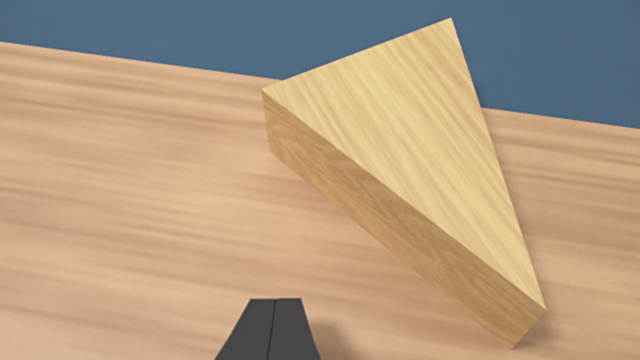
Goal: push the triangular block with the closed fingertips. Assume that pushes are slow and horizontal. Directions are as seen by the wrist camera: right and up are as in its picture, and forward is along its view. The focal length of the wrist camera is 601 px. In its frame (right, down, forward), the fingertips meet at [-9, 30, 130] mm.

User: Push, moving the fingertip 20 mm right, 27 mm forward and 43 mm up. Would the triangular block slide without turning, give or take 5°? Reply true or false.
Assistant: false
